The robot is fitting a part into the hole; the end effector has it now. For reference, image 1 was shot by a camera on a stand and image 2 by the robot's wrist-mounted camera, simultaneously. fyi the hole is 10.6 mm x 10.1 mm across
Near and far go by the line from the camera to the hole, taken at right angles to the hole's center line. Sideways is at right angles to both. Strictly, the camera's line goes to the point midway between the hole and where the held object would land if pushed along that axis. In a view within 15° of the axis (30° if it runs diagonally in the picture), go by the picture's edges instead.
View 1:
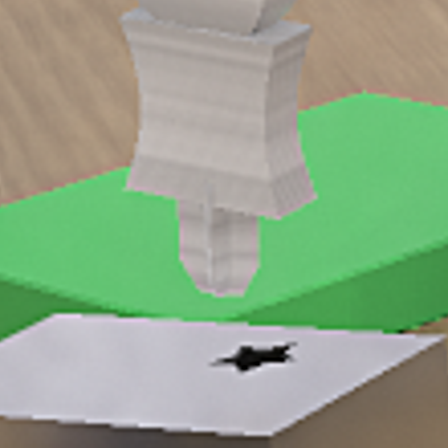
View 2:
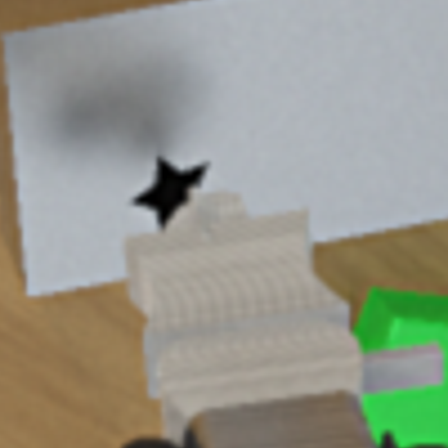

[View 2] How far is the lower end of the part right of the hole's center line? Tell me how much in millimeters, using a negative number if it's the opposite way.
2.3
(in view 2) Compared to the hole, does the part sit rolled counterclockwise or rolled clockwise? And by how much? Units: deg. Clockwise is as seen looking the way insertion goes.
3° counterclockwise
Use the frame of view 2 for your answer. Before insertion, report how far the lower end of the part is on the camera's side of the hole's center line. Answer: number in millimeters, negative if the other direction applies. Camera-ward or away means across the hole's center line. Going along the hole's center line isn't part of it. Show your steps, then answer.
View 2: tip at [202, 204], hole at [174, 193]
View 1: tip at [223, 290], hole at [256, 357]
Let g be the gap along the axis, d the offset away from view 2's camera, and s the offset to the right in view 2
s ≈ 2.3 mm
In view 2 it looks 3.2 mm out along the axis: 0.52 g + 0.85 d - 0.01 s = 3.2
In view 1 it looks 8.7 mm out along the axis: 0.96 g + 0.28 d + 0.06 s = 8.7
Solving: g = 9.5 mm, d = -2.0 mm
Answer: 2.0
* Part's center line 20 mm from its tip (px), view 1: [219, 134]
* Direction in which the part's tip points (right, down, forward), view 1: [-0.01, 0.89, 0.46]
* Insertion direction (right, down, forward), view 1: [0.13, 0.91, 0.39]
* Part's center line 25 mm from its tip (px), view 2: [233, 309]
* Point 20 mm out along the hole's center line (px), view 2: [220, 265]
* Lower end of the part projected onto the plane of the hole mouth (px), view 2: [181, 172]
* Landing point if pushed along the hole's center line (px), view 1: [235, 364]
